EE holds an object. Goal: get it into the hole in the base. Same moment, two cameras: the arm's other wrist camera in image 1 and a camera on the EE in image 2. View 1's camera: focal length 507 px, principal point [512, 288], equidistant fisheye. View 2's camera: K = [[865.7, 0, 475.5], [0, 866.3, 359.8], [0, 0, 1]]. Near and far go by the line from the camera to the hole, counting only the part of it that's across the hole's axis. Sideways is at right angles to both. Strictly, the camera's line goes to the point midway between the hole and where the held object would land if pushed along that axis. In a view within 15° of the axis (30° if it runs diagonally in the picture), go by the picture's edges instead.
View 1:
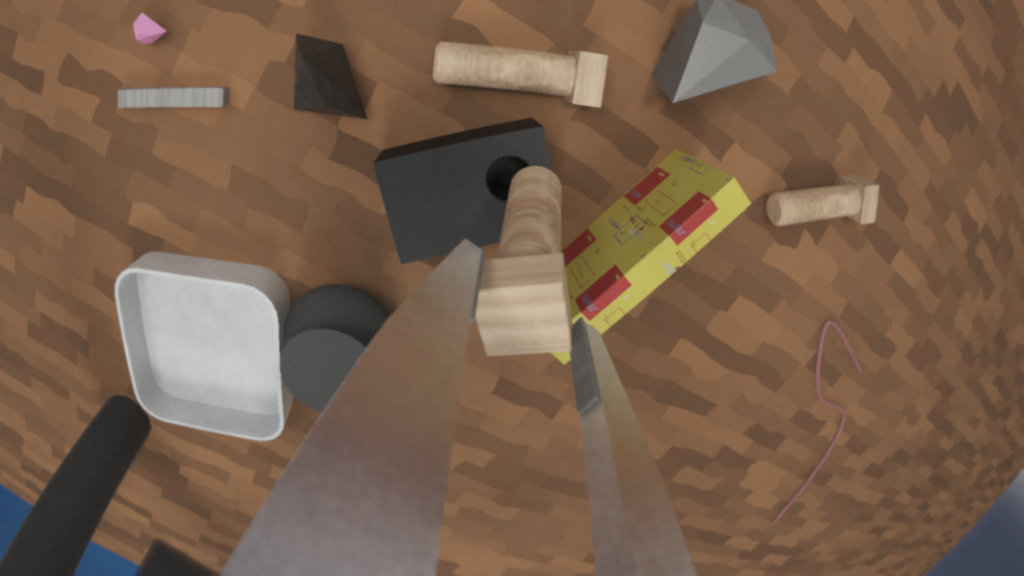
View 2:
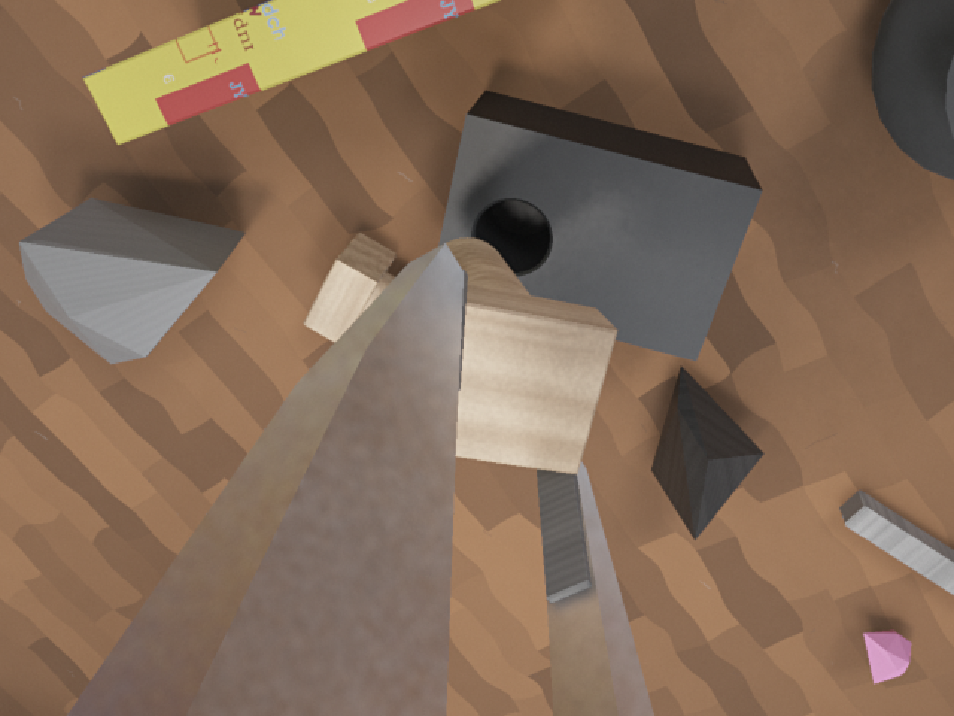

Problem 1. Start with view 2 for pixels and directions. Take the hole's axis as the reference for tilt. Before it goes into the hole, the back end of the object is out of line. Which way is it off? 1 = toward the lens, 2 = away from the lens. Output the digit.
1

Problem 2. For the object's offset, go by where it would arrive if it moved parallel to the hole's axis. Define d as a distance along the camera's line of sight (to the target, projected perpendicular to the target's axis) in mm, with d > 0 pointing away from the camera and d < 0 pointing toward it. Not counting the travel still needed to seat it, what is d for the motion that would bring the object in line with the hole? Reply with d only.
-3.4

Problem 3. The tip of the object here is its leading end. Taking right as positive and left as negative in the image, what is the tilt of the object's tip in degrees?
-12.0°

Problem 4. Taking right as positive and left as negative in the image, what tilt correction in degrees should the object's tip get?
12.0°

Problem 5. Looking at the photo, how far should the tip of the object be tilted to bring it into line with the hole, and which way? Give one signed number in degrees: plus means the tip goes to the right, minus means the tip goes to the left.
12.0°

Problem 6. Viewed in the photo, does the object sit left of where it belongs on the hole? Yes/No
Yes
